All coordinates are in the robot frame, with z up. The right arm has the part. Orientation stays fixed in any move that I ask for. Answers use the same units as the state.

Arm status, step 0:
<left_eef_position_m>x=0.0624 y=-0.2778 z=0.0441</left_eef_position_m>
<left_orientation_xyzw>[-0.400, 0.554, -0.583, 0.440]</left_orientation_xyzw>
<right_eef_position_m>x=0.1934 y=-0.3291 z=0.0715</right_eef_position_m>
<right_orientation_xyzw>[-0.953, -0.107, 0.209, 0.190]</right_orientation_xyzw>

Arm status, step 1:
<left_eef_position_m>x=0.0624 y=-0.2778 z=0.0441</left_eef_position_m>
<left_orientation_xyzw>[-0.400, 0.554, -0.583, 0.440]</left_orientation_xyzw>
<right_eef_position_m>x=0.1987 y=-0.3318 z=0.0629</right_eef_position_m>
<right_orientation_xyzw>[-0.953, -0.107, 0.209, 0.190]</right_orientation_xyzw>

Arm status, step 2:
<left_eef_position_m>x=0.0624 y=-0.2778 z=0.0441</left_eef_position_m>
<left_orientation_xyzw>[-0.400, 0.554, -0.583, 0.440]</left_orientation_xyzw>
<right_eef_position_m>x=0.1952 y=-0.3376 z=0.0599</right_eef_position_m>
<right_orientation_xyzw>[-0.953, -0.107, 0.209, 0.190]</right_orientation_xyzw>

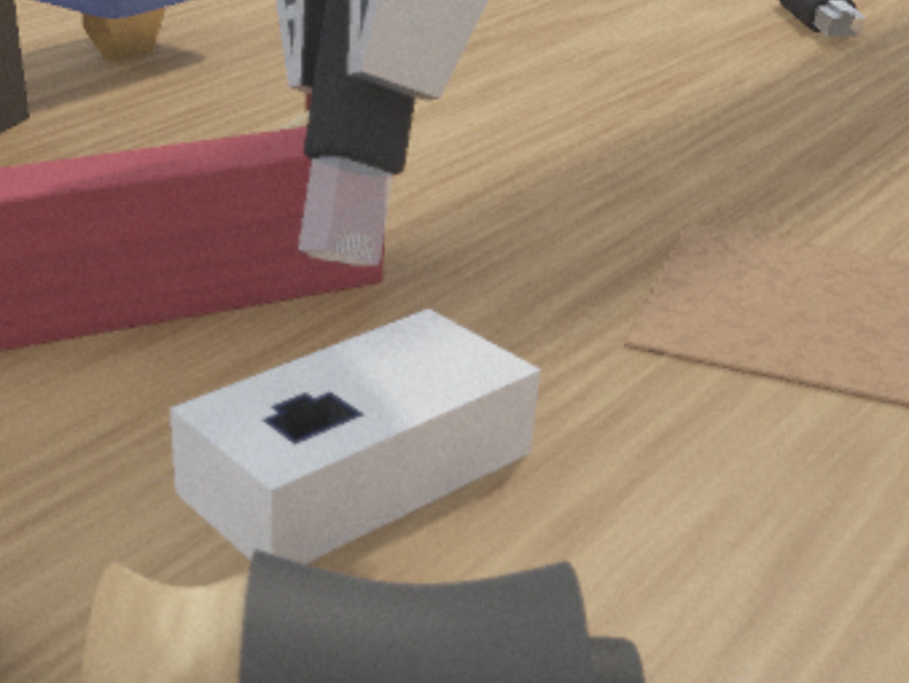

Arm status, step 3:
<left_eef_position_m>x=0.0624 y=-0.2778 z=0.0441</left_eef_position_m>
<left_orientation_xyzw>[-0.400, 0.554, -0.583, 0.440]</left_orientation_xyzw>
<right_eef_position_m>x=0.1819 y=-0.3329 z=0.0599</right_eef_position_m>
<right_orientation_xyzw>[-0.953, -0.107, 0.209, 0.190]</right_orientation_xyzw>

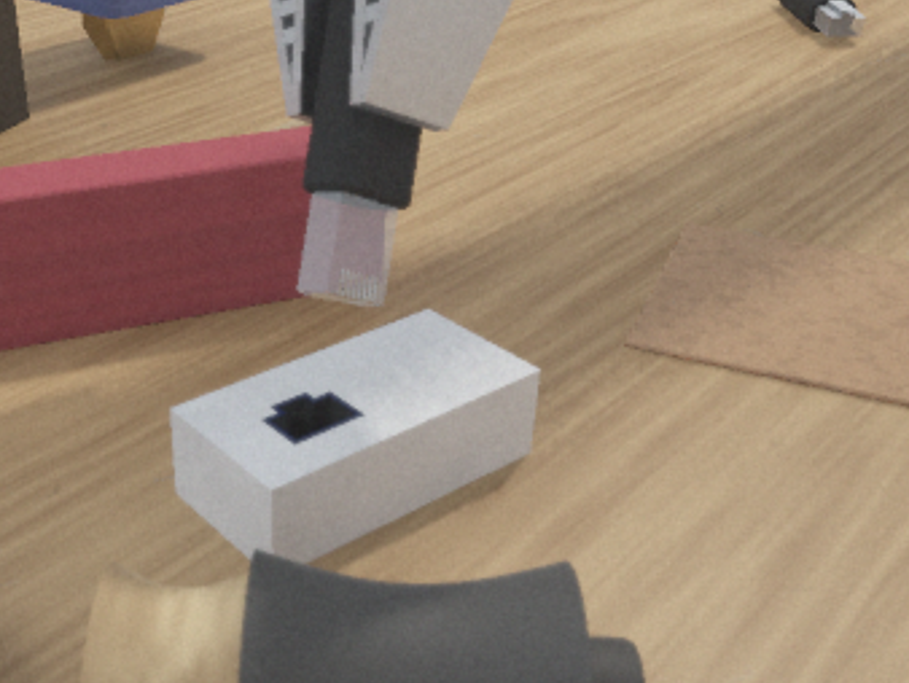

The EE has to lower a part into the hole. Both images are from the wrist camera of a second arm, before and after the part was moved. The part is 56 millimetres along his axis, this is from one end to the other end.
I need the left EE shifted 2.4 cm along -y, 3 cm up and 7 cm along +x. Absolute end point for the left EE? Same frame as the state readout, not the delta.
x=0.1324 y=-0.3018 z=0.0741
